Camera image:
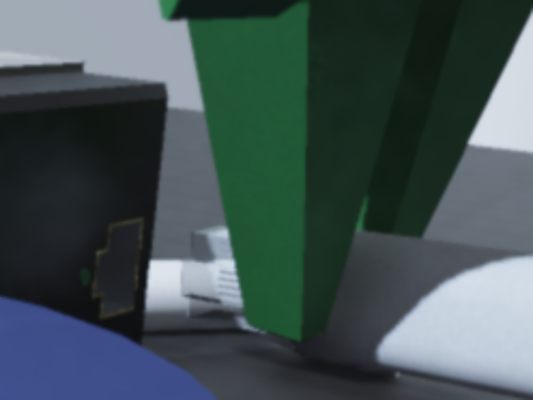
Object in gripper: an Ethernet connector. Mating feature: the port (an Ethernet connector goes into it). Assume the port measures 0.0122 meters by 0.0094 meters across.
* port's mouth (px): (121, 268)
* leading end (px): (202, 271)
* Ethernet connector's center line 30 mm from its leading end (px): (430, 309)
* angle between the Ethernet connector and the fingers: 83°
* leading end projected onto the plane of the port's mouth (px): (154, 259)

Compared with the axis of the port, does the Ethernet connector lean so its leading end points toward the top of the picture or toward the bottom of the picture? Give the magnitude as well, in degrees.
down, 4°

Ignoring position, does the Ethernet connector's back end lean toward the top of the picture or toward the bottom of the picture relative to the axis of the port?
up

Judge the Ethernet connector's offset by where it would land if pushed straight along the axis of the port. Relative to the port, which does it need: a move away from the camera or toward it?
toward

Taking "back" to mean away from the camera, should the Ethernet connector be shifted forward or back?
forward

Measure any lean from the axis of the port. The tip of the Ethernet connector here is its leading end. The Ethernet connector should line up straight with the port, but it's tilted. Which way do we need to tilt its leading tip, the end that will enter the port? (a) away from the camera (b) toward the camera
b

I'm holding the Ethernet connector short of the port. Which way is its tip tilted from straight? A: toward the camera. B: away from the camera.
B
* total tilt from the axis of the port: 4°
